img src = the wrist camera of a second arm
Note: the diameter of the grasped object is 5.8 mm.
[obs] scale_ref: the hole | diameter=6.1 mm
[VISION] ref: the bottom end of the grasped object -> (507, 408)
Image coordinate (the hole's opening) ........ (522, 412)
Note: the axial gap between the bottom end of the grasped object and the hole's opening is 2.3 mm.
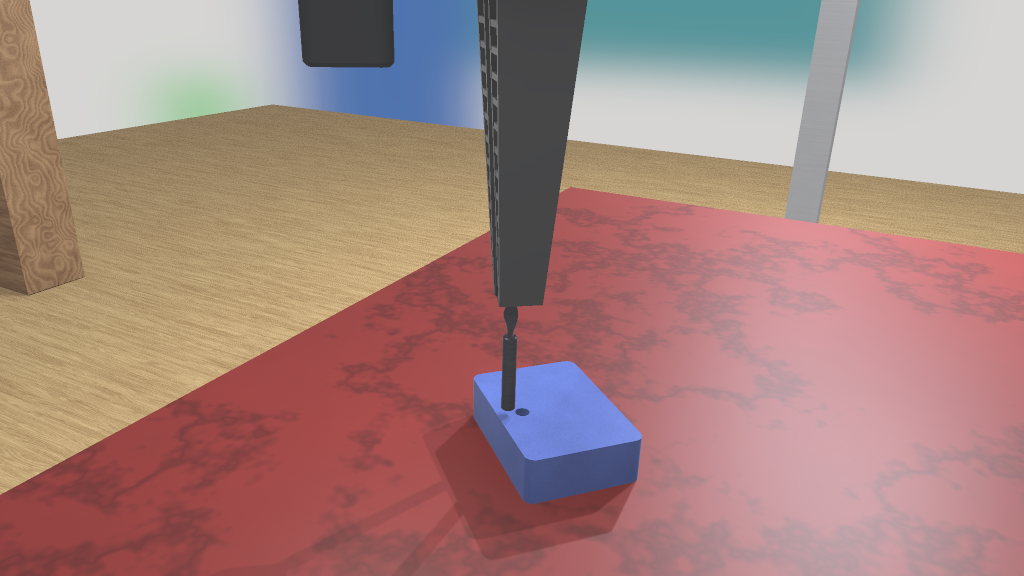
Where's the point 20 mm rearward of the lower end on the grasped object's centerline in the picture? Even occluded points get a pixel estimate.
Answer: (509, 365)

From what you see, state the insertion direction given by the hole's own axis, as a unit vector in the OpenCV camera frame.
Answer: [-0.03, 0.93, 0.37]

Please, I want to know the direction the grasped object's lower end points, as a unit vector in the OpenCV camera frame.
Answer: [-0.03, 0.93, 0.37]

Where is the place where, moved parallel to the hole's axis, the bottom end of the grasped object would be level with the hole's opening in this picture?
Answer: (507, 413)

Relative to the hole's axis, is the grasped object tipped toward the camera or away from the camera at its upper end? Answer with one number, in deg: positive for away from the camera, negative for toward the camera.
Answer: 0

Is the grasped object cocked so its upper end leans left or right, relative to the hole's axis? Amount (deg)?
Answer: 0°

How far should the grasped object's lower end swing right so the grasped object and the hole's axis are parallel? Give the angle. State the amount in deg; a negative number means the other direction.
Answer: 0
